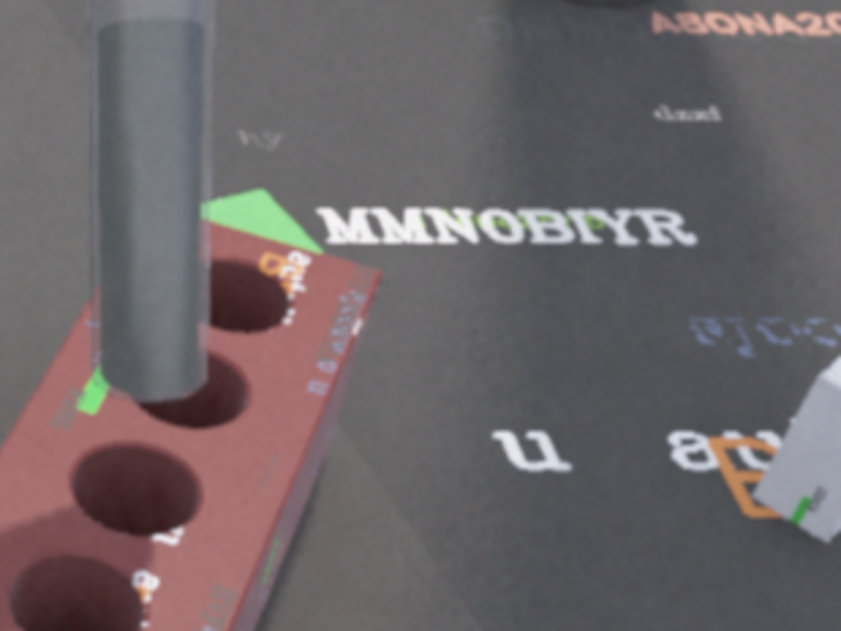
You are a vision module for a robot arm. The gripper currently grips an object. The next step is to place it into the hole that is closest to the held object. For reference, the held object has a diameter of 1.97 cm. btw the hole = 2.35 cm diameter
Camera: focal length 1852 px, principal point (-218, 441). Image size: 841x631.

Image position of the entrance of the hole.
(135, 487)
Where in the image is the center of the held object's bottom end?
(148, 381)
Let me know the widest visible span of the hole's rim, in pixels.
130
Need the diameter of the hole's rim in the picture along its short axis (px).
88
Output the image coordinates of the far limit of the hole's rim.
(144, 444)
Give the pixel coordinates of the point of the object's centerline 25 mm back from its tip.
(149, 245)
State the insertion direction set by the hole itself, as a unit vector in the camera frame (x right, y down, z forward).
[-0.02, 0.72, 0.70]
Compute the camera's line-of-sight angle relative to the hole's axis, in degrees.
46
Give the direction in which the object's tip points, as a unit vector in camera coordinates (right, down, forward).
[0.08, 0.90, 0.43]
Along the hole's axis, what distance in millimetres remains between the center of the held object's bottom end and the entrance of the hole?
27.0 mm
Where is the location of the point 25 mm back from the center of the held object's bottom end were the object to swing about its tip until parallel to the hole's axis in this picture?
(172, 269)
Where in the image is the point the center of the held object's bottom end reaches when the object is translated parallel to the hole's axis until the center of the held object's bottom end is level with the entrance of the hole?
(125, 490)
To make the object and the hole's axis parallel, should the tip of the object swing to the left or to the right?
Left
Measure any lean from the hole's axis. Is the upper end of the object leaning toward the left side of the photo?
Yes
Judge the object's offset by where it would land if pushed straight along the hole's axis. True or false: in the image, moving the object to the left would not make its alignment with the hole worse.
False
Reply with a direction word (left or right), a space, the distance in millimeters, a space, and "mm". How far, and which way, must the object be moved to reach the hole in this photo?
right 1.7 mm
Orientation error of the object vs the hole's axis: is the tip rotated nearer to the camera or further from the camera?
Nearer
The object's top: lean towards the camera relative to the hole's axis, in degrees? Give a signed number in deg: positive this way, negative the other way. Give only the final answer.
-17
